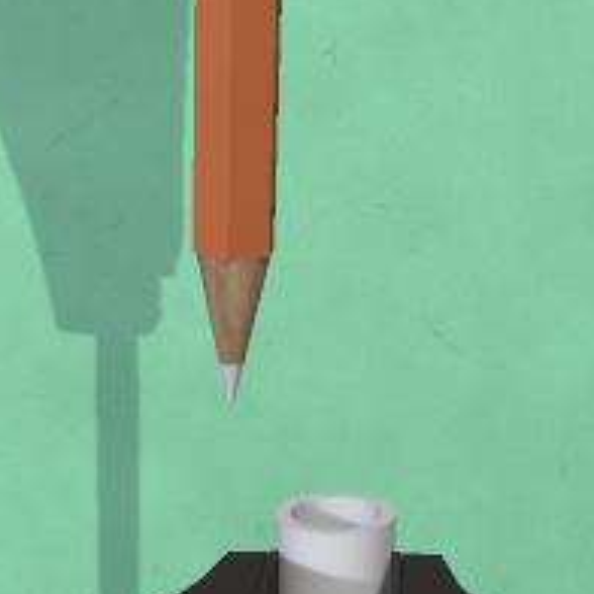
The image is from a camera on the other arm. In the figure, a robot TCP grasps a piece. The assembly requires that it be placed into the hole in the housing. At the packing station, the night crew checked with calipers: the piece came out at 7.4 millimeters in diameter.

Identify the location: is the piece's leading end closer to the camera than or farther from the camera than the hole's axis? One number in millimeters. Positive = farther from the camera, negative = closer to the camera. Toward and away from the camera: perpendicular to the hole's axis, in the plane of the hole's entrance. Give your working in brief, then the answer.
Leading end at (230, 398), hole at (335, 512)
Gap along the axis ≈ 11.3 mm
Pushed straight in, it lands at (234, 518)
Its miss has a component of 4.5 px closer to the camera
Scale that way ≈ 3.92 px/mm
Offset = 4.5 / 3.92 = 1.1 mm
So: -1.1

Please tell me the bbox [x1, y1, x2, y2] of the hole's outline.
[290, 496, 380, 529]

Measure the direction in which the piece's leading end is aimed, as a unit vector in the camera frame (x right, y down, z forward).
[-0.06, 0.94, 0.35]

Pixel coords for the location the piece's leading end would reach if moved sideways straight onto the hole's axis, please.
(335, 393)

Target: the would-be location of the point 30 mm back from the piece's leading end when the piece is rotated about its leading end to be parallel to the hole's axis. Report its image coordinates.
(220, 37)

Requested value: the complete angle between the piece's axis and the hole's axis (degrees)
3°
